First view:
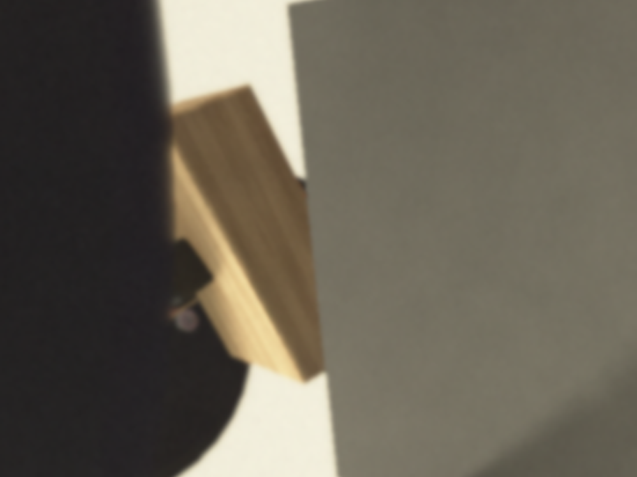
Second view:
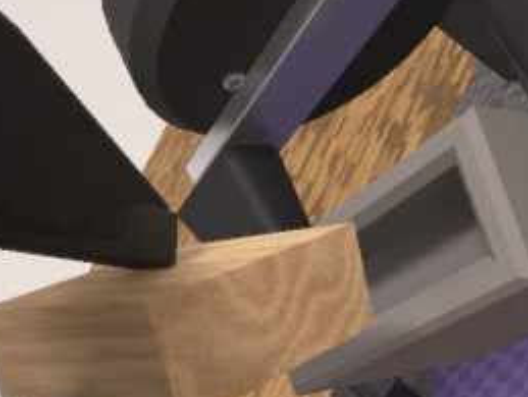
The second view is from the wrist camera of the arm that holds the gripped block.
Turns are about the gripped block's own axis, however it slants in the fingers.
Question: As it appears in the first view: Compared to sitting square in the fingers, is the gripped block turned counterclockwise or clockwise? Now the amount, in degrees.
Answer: 2° clockwise
